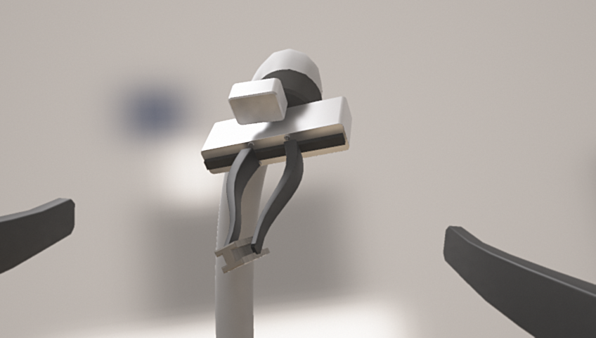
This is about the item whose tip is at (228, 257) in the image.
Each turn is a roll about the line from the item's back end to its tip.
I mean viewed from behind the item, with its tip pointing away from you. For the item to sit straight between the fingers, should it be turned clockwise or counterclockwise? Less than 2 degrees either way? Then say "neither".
counterclockwise
